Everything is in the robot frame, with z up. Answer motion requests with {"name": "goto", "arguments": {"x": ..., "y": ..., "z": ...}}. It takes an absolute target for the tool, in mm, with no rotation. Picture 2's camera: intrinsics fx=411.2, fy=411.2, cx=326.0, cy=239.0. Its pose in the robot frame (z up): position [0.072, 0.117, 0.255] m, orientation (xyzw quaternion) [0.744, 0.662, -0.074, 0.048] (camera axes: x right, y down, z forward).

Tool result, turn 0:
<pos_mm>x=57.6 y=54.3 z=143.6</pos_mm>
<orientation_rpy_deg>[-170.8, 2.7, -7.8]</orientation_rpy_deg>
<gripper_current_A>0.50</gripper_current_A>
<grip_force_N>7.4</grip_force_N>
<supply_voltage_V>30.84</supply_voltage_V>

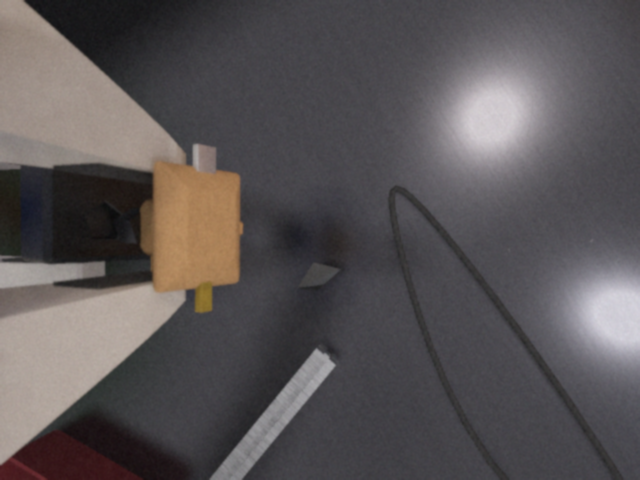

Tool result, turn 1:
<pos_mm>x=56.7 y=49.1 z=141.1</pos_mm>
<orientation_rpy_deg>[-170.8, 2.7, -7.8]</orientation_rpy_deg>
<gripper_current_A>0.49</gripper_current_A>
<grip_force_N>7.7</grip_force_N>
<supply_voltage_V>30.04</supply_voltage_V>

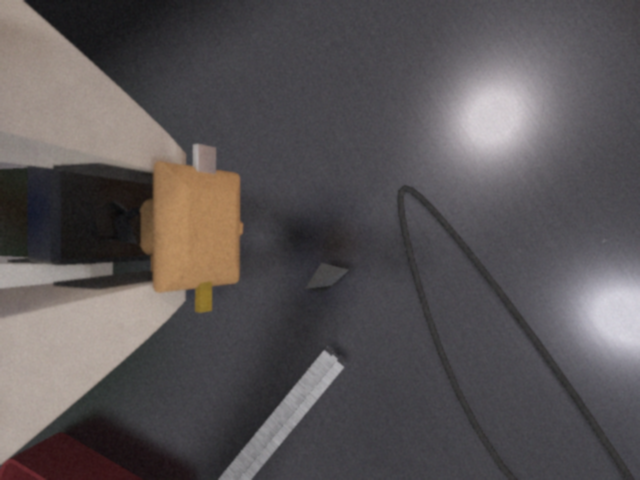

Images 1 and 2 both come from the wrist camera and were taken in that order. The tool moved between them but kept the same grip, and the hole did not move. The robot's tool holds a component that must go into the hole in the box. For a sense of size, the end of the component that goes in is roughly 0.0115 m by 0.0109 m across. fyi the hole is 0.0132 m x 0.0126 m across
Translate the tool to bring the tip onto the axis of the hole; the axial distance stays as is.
{"name": "goto", "arguments": {"x": 55.3, "y": 49.0, "z": 141.9}}
